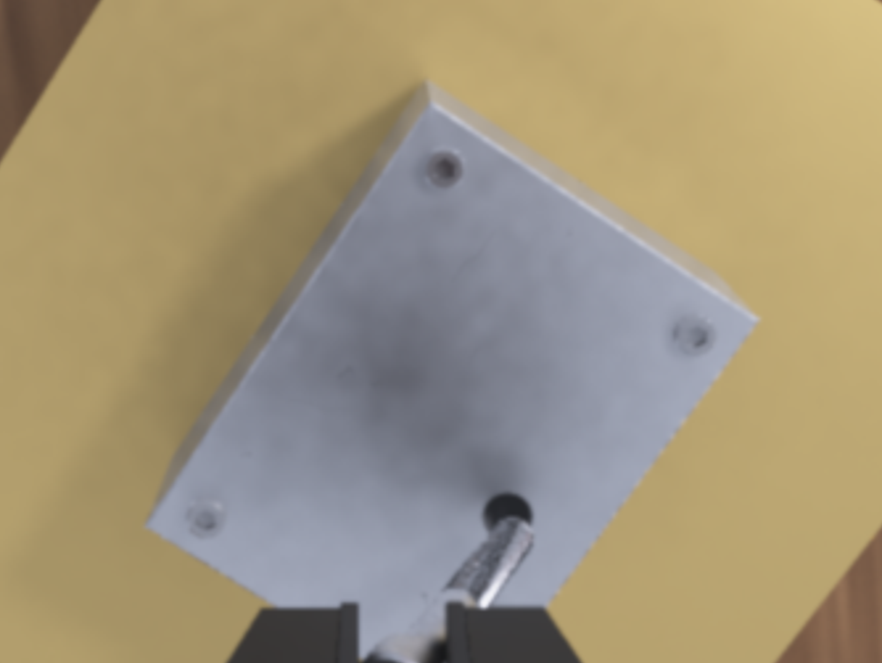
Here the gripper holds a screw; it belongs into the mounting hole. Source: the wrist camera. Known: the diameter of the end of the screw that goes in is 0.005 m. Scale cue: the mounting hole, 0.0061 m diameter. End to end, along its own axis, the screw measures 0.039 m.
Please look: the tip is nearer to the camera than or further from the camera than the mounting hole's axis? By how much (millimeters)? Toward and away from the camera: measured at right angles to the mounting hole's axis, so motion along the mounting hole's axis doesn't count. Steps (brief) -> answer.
Tip at (514, 537), mounting hole at (507, 516)
Gap along the axis ≈ 6.1 mm
Pushed straight in, it lands at (510, 517)
Its miss has a component of 0.9 px further from the camera
Scale that way ≈ 7.89 px/mm
Offset = 0.9 / 7.89 = 0.1 mm
So: Further, 0.1 mm

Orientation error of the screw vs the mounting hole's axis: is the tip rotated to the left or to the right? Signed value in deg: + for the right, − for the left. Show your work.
Tip at (514, 537)
30 mm back along its center line: (424, 650)
If it were straight, that would be at (538, 658)
The difference has a component of 111.1 px to the left
At about 10.29 px/mm, that's 111.1 / 10.29 = 10.8 mm
Its back end leans asin(10.8 / 30) = 21° that way, so its tip points to the right
So: 21

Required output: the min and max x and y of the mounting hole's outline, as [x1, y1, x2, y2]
[482, 492, 532, 540]

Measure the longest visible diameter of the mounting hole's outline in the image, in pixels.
51 px

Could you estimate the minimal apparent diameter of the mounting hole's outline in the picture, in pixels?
47 px

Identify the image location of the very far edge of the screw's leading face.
(517, 557)

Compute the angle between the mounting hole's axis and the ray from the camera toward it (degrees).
22 degrees

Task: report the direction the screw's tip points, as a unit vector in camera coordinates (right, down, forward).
[0.37, -0.20, 0.91]
